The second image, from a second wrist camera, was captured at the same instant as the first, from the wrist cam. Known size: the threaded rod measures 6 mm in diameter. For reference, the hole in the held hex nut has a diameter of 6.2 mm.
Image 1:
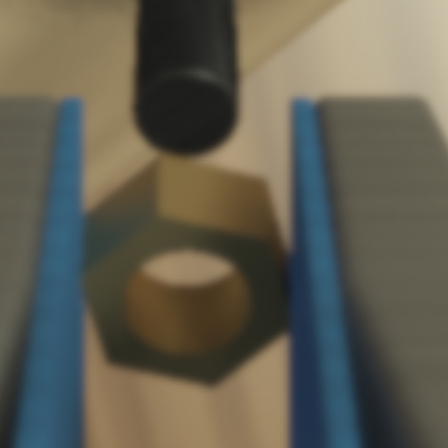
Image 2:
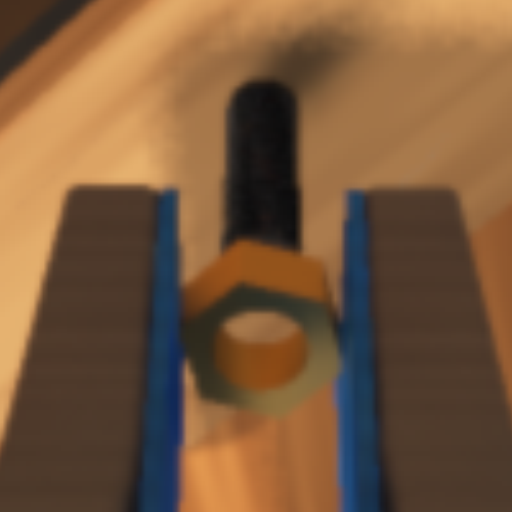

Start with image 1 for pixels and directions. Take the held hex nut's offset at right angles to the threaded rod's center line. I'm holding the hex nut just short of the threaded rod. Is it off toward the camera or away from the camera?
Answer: It's off away from the camera.

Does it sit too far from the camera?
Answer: Yes.
